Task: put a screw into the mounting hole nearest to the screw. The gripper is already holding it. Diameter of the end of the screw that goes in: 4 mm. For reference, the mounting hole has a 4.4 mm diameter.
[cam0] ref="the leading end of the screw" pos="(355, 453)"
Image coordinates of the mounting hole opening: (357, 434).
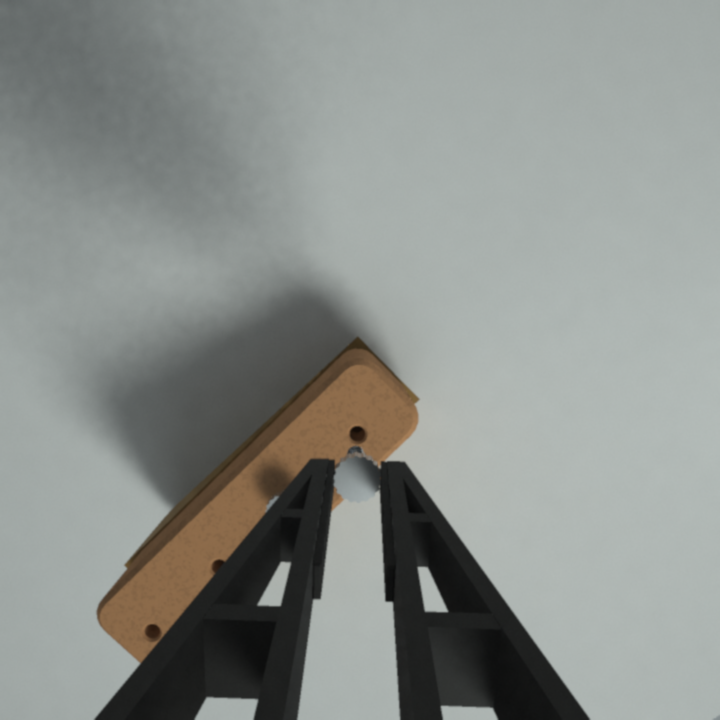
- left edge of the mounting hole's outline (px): (349, 434)
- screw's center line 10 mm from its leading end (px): (356, 466)
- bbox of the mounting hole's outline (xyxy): [349, 426, 365, 442]
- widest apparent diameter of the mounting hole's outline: 16 px
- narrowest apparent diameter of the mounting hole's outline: 16 px
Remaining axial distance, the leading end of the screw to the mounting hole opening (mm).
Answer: Unclear from nearly end-on: probably 10 to 26 mm. A look from the side would settle it.
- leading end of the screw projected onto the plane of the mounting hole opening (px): (354, 432)
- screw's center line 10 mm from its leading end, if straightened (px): (356, 466)
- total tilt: 1°
